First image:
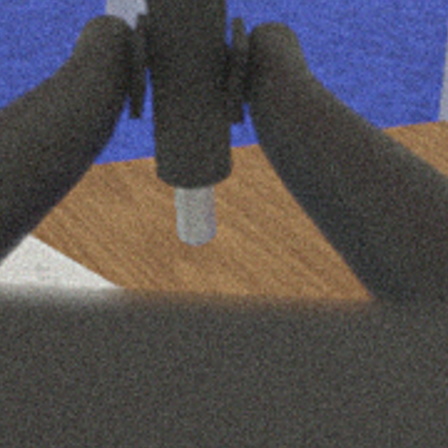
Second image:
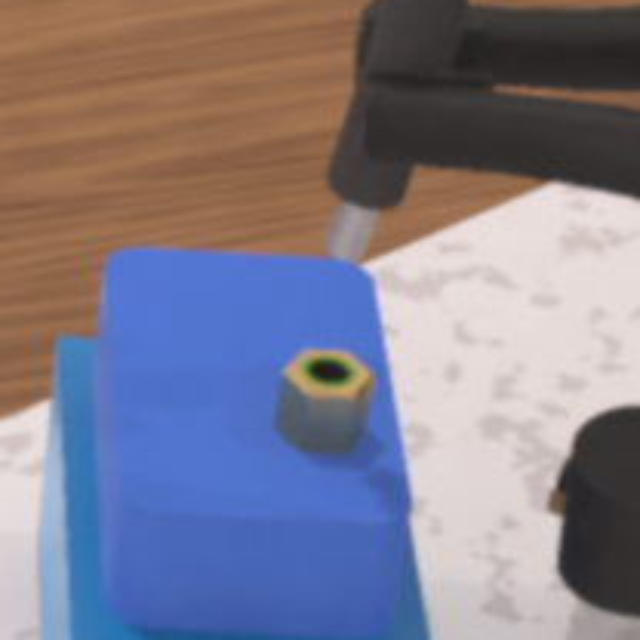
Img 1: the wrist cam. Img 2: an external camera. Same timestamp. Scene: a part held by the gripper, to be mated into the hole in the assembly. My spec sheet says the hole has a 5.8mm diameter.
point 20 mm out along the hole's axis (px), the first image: (202, 235)
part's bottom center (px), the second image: (341, 252)
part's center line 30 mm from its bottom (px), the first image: (187, 42)
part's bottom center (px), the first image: (197, 237)
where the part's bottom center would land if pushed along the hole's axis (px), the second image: (321, 374)
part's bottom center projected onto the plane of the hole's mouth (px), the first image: (191, 357)
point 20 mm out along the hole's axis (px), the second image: (349, 244)
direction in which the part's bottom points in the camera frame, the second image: [-0.20, 0.67, 0.71]
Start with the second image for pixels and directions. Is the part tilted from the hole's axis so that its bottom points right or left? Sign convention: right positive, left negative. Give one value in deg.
-8
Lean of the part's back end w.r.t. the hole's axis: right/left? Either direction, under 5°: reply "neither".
right
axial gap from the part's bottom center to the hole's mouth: 19.1 mm
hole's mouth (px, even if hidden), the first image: (196, 361)
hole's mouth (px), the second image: (328, 371)
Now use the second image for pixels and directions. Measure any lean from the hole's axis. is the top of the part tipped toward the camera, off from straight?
yes
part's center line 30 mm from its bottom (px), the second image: (407, 62)
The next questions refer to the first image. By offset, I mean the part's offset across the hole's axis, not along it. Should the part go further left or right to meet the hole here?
right
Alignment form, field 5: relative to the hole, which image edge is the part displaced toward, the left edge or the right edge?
Left edge
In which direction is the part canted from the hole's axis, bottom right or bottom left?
right
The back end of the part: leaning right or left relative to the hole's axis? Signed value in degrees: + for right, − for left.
-5
